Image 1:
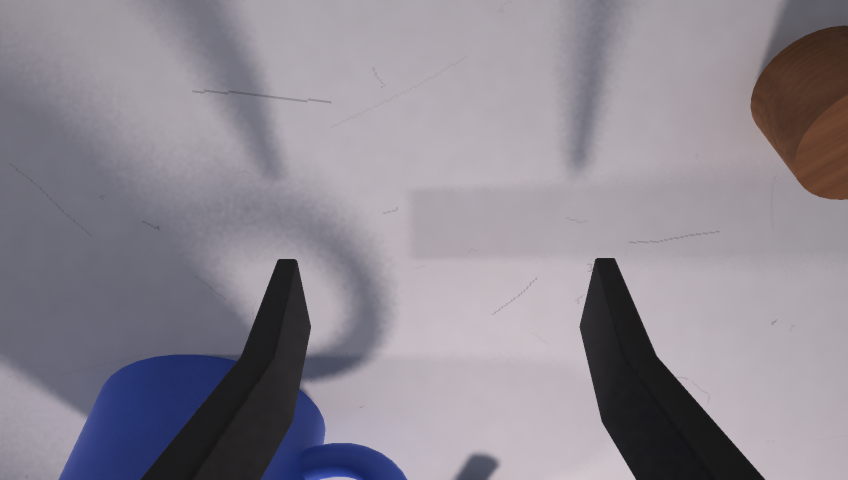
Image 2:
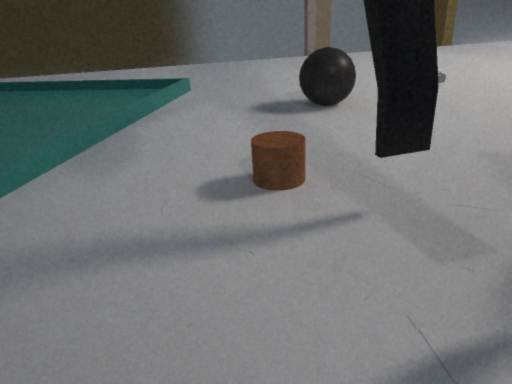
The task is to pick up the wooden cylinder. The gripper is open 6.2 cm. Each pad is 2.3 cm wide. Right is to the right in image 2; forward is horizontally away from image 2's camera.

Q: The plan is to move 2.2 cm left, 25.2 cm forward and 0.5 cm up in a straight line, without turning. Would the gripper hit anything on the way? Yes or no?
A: Yes
